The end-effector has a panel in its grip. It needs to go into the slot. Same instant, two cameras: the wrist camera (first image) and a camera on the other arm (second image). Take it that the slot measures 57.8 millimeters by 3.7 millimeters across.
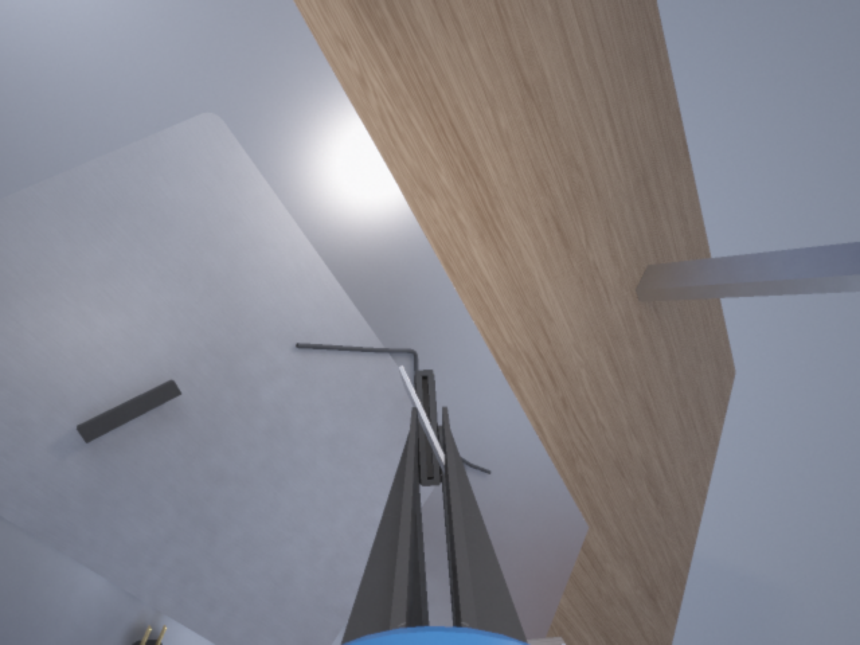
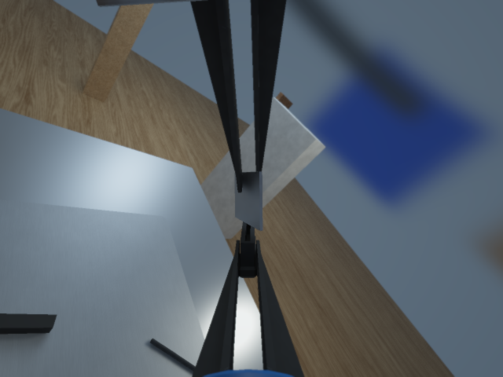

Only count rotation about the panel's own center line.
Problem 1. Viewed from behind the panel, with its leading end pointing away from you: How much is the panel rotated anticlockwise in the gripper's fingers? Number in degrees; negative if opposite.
25
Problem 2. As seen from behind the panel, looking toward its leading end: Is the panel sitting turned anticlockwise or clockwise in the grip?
anticlockwise
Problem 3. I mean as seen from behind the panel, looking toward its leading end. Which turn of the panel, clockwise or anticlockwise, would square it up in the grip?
clockwise
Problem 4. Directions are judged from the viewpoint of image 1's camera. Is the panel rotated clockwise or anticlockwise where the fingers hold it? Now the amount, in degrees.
anticlockwise, 25 degrees
